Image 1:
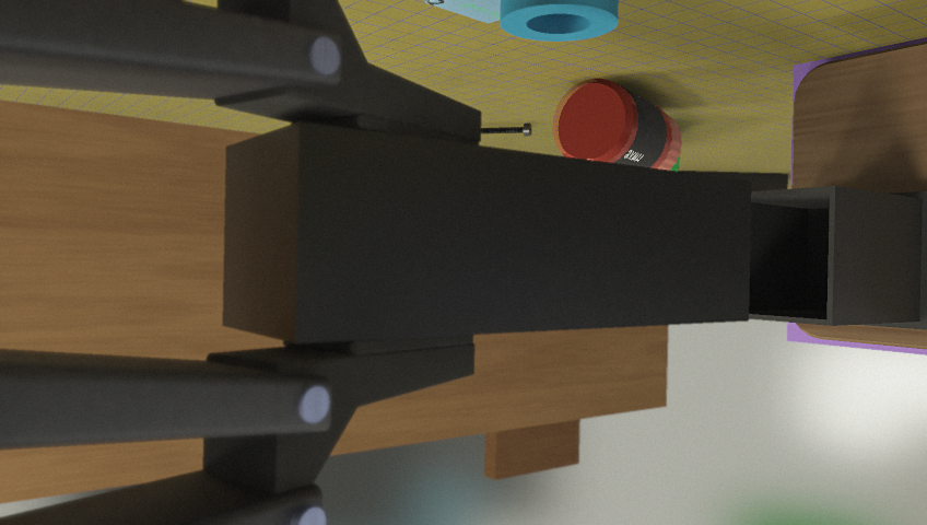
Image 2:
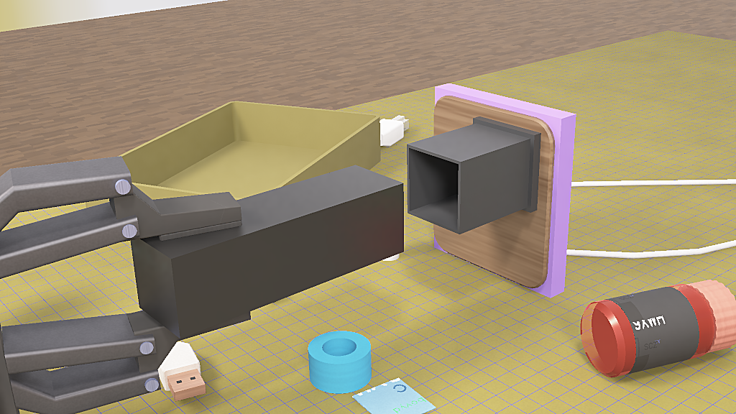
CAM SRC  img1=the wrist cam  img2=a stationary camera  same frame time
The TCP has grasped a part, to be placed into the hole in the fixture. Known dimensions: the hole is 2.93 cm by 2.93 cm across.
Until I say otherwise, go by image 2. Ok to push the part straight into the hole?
Yes. It's lined up and straight, so slide it straight in.
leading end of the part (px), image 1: [692, 251]
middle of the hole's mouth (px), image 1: [770, 255]
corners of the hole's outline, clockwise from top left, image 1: [720, 198], [829, 191], [826, 319], [717, 311]
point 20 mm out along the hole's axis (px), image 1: [719, 253]
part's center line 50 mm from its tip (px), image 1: [518, 244]
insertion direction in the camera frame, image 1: [0.81, 0.02, 0.58]
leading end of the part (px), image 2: [379, 207]
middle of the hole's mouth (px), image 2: [432, 188]
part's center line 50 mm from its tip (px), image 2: [276, 242]
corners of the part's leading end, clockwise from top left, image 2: [355, 164], [403, 183], [404, 251], [357, 230]
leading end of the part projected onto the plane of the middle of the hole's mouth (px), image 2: [432, 189]
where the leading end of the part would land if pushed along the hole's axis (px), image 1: [770, 254]

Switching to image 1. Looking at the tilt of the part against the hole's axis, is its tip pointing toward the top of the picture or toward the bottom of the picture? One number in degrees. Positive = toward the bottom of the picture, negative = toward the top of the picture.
0

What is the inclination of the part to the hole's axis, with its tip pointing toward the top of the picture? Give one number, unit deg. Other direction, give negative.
0
